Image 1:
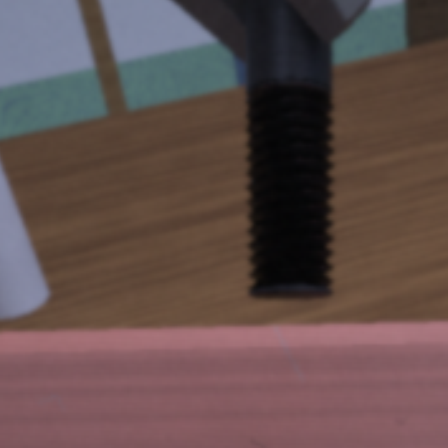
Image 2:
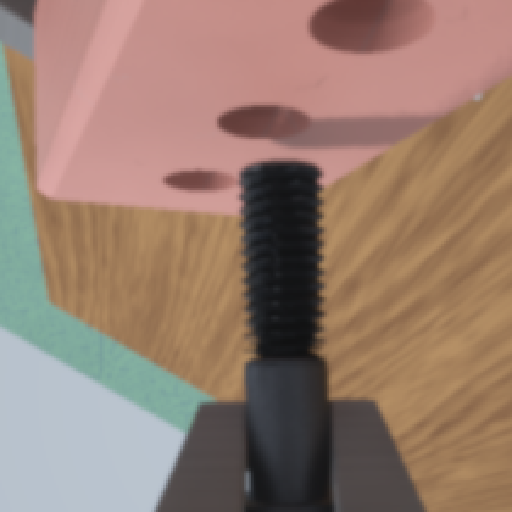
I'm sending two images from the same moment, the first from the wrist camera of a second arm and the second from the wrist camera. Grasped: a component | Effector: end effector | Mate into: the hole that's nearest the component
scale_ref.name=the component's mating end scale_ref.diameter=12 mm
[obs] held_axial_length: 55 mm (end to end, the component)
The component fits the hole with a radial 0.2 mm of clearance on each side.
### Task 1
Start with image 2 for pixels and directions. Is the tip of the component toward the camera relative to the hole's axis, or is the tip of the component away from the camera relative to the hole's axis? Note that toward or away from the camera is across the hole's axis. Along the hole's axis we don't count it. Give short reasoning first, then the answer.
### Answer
Image 2: tip at [280, 171], hole at [264, 123]
Image 1: tip at [291, 296], hole at [262, 332]
Let g be the gap along the axis, d the offset away from image 2's camera, and s the offset to the right in image 2
s ≈ 2.1 mm
In image 2 it looks 6.3 mm out along the axis: 0.94 g + 0.34 d = 6.3
In image 1 it looks 4.0 mm across the axis (right is positive): 0.94 d - 0.35 s = 4.0
Solving: g = 4.9 mm, d = 5.0 mm
=> Away
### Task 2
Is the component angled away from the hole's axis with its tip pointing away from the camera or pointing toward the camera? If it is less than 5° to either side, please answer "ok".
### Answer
ok
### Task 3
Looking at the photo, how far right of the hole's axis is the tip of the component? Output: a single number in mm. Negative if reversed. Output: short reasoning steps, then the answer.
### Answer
Tip at [280, 171], hole at [264, 123]
Gap along the axis ≈ 4.8 mm
Pushed straight in, it lands at [279, 136]
Its miss has a component of 15.5 px right
Scale that way ≈ 7.45 px/mm
Offset = 15.5 / 7.45 = 2.1 mm
=> 2.1
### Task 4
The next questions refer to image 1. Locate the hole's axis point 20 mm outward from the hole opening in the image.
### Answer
[258, 176]
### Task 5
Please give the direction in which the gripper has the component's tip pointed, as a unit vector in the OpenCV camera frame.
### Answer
[0.01, 1.00, 0.06]
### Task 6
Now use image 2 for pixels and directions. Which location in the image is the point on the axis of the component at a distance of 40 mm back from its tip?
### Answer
[288, 461]
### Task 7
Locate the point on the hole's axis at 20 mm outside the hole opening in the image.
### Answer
[267, 275]
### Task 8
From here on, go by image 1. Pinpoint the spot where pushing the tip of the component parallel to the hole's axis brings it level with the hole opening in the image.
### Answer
[291, 332]
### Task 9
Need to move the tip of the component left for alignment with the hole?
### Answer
Yes
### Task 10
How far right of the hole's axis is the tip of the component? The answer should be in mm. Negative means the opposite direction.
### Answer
3.9
